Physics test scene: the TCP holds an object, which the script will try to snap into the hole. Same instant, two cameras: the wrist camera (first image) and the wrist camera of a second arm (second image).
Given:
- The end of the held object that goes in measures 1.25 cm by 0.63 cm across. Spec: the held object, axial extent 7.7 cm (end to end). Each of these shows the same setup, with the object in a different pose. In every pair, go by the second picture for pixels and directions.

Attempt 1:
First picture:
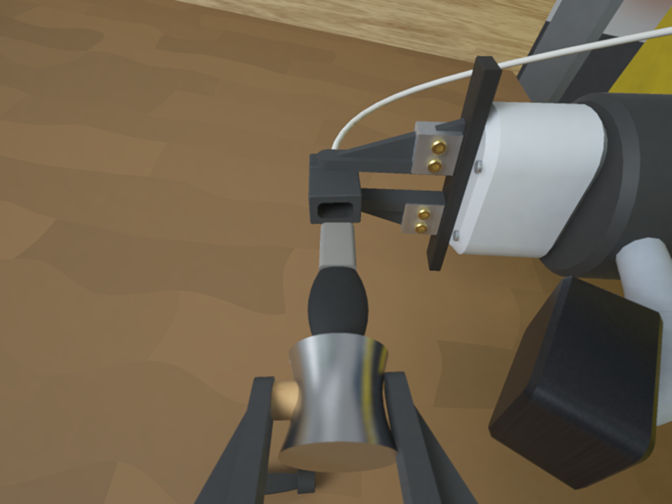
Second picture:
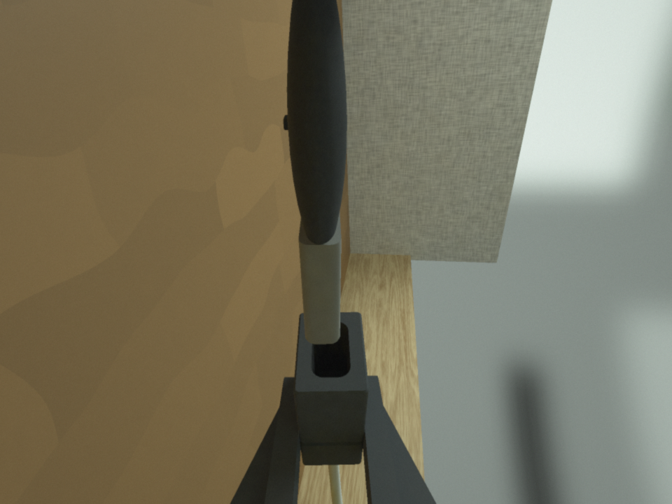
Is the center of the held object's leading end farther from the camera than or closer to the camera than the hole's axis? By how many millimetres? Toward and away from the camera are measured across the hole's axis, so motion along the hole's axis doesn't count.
0 mm
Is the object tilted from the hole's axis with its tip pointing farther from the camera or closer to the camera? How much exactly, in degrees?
2° closer
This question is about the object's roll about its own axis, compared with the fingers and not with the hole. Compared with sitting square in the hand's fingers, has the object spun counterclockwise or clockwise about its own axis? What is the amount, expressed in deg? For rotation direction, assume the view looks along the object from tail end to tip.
0°
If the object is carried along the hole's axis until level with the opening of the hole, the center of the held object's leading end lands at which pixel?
(323, 349)

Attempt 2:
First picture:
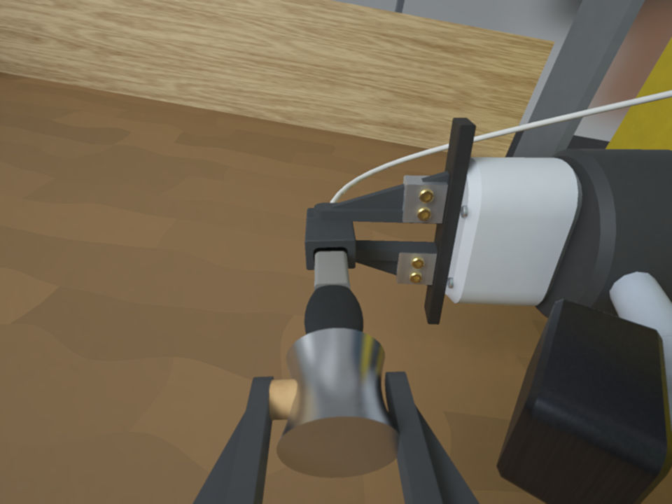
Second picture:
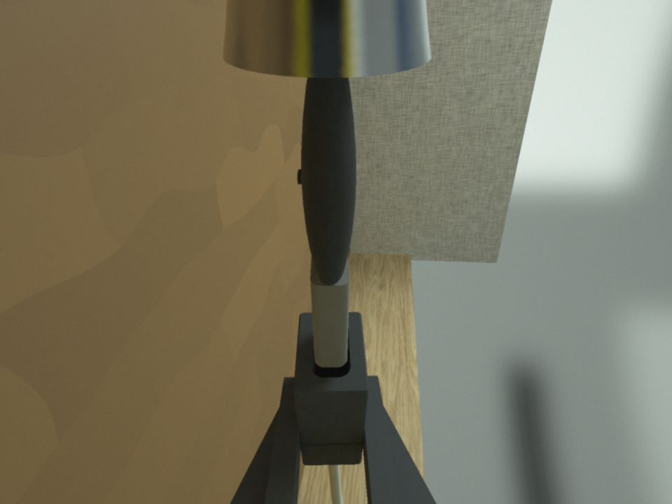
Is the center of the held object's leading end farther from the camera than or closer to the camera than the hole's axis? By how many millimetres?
0 mm
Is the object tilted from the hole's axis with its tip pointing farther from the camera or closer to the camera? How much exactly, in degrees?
0°
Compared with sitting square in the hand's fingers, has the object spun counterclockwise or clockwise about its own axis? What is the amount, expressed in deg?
0°
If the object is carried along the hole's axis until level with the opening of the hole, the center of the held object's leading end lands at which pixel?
(330, 347)

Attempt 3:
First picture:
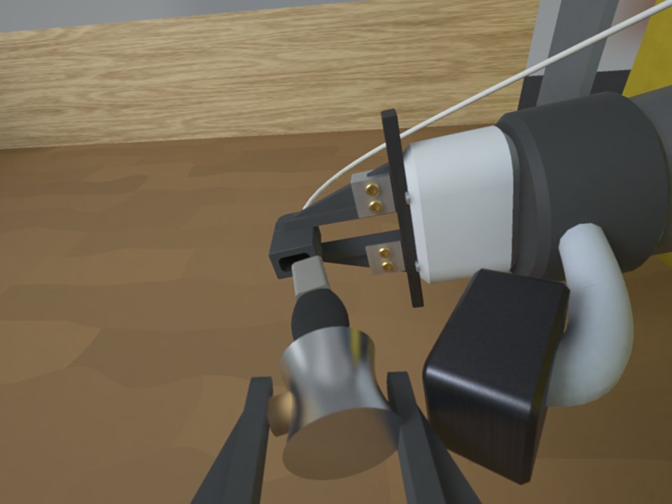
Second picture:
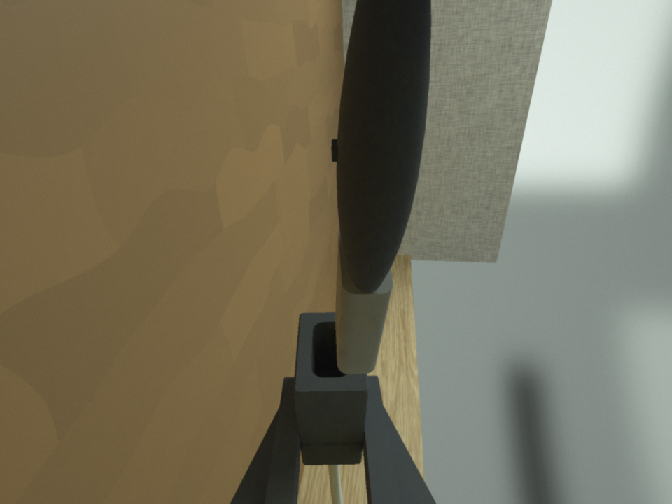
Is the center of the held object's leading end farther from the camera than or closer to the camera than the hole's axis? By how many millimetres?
7 mm closer
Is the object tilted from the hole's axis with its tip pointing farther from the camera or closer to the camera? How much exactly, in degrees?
8° farther
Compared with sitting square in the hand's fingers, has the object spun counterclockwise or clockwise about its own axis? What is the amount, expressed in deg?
14° counterclockwise
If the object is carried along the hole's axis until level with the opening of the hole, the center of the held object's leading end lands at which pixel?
(352, 377)

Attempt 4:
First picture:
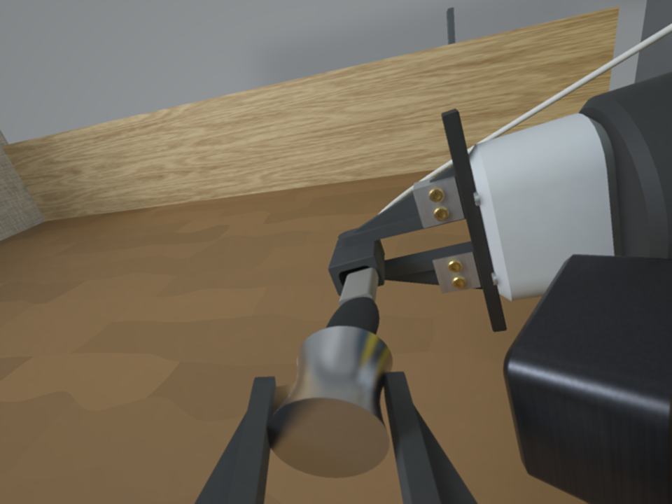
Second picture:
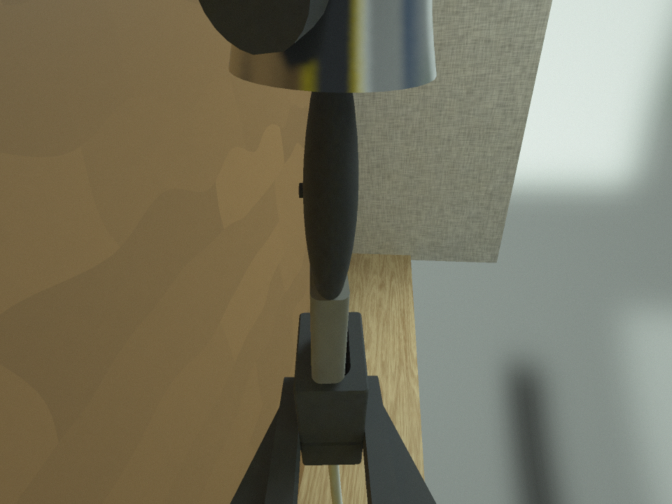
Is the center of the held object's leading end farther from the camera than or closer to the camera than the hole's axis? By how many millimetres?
3 mm closer
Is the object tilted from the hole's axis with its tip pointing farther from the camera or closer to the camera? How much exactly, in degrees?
2° closer
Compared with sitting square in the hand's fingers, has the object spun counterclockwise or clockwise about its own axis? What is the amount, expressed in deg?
21° counterclockwise
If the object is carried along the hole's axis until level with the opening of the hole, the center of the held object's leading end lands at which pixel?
(327, 358)
